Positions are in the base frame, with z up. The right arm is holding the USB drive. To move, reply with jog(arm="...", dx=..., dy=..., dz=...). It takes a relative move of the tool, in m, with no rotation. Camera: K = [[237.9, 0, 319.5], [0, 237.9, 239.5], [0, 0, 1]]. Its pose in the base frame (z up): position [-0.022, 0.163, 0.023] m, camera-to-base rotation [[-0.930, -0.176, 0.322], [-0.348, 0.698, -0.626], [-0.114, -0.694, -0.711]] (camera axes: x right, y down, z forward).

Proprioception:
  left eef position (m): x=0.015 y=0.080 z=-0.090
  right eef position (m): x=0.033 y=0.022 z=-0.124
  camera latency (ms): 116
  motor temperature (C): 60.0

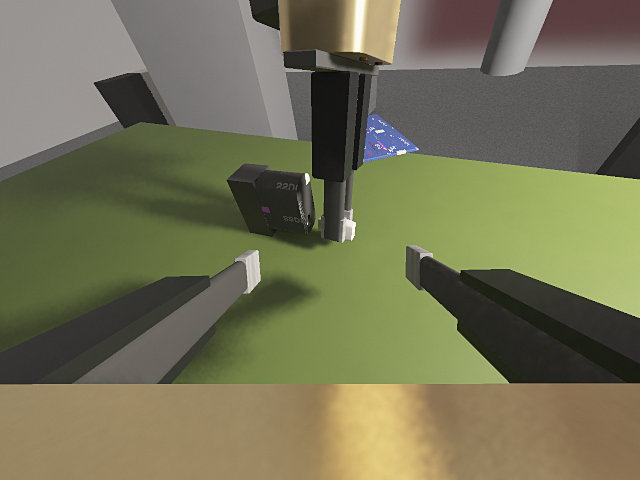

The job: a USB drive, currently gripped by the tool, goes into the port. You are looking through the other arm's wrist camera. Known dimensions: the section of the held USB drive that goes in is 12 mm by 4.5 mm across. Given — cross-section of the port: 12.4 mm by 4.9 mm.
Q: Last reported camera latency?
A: 116 ms
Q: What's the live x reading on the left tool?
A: 0.015
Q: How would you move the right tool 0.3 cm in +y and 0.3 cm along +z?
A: jog(arm="right", dx=0.000, dy=0.003, dz=0.003)
